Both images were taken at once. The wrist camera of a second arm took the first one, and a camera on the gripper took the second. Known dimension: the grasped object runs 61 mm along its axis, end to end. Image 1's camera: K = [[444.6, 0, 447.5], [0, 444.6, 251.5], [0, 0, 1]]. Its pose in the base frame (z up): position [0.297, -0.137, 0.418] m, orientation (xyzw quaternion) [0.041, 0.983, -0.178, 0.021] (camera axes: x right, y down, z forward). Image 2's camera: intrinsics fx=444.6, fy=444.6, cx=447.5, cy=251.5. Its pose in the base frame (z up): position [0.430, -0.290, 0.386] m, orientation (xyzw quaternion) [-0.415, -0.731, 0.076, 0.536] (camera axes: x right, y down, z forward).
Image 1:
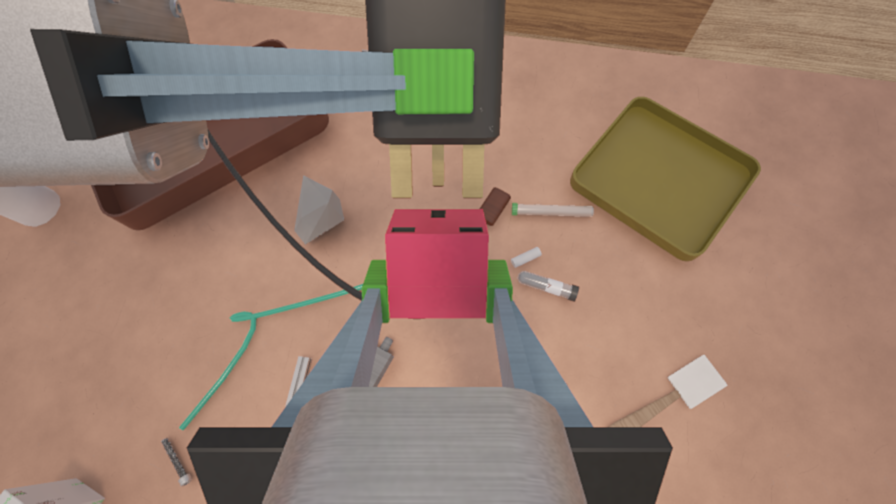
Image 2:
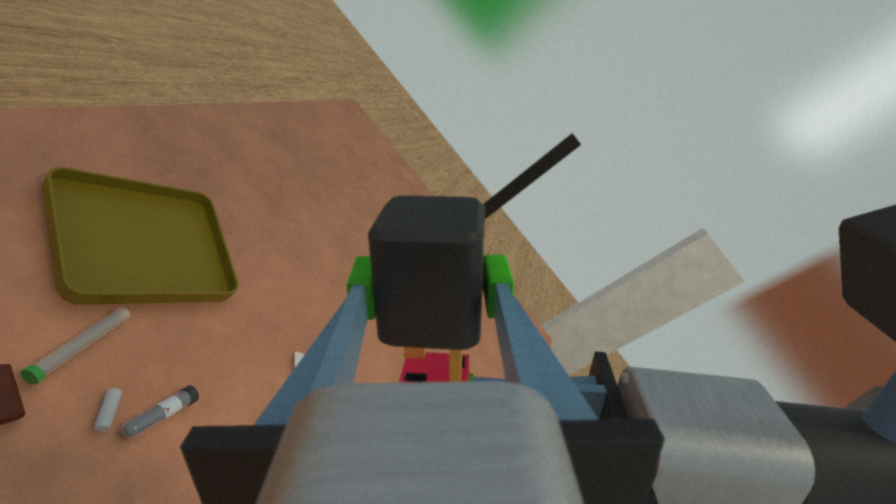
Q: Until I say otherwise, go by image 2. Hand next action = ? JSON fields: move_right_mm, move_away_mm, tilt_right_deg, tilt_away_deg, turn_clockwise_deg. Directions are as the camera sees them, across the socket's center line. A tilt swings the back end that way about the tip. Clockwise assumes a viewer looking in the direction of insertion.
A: {"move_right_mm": -0.2, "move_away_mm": -0.2, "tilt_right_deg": 0, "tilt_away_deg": 0, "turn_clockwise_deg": 0}

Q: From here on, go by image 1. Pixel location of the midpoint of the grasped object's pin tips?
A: (438, 189)

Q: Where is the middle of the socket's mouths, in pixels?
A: (437, 220)

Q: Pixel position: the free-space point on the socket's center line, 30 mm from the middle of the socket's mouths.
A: (436, 130)

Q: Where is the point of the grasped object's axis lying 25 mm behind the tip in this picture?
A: (437, 111)

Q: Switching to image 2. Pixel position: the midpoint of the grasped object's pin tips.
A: (433, 357)

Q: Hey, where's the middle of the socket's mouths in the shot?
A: (433, 378)

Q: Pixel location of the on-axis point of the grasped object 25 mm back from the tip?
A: (432, 303)

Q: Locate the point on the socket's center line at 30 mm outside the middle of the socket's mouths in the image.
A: (432, 317)

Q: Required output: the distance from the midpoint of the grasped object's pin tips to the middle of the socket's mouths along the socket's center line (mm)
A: 10.9 mm

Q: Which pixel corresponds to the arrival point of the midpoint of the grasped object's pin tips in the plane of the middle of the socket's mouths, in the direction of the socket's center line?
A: (434, 378)

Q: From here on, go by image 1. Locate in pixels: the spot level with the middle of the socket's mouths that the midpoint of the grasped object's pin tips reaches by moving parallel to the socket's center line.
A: (438, 220)
